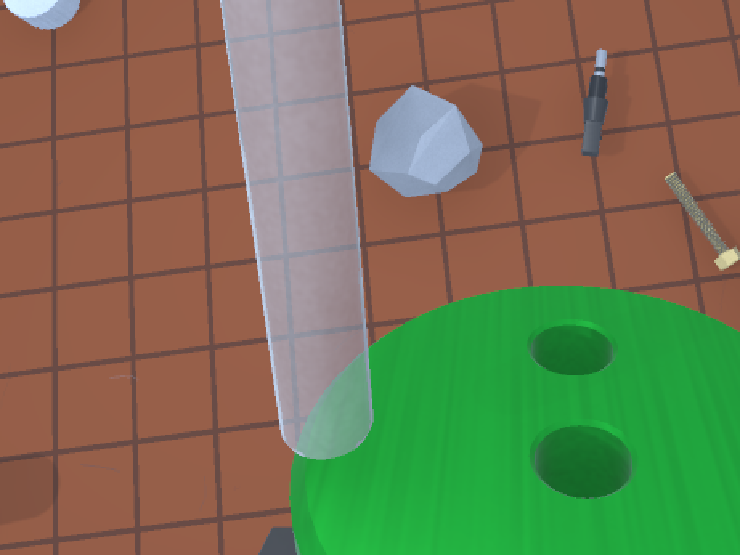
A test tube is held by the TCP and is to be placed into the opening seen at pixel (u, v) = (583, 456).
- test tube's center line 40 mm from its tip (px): [285, 40]

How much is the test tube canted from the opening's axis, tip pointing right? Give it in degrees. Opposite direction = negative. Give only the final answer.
-1
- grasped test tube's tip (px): [328, 429]

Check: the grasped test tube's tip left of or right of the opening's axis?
left

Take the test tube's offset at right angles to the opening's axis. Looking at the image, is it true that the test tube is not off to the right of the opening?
Yes
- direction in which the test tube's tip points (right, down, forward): [-0.01, 0.91, 0.42]
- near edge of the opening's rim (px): [592, 494]
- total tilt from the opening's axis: 1°
